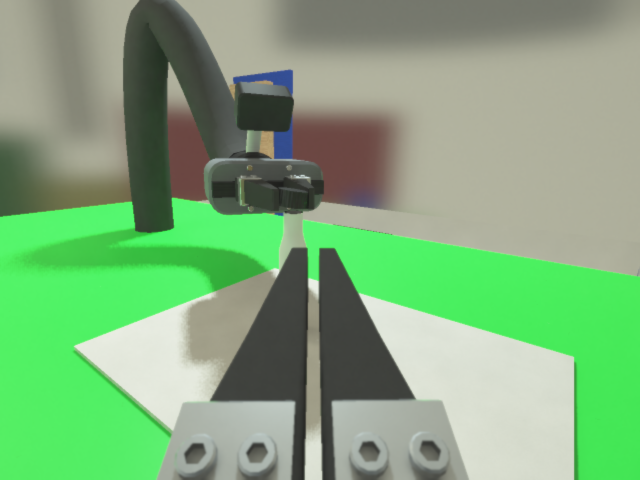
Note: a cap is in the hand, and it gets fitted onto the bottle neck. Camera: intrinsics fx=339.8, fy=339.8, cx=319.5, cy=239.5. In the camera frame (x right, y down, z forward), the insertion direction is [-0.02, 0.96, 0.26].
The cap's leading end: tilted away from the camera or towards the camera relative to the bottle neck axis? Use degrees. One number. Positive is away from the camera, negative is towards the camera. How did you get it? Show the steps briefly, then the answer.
If it were straight, the cap would be seen about 80° from end-on
It's seen about 82° from end-on
Its tail end leans 82 - 80 = 2° away from the camera, so its leading end points towards the camera
Answer: -2
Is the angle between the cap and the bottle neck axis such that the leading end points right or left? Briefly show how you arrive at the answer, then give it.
Leading end at (291, 206)
10 mm back along its center line: (292, 191)
If it were straight, that would be at (290, 191)
The difference has a component of 1.9 px right
At about 1.46 px/mm, that's 1.9 / 1.46 = 1.3 mm
Its tail end leans asin(1.3 / 10) = 7° that way, so its leading end points left
Answer: Left
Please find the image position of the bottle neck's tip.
(293, 212)
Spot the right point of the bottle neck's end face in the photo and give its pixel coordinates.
(303, 212)
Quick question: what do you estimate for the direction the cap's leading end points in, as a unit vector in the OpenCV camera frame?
[-0.15, 0.96, 0.22]
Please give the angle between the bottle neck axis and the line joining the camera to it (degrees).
79°
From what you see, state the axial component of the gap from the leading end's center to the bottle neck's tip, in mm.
4.2 mm
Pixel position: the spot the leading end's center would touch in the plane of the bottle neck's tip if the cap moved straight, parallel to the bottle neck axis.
(291, 212)
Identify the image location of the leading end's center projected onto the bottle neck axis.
(293, 206)
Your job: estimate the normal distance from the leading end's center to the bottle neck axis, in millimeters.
1.7 mm
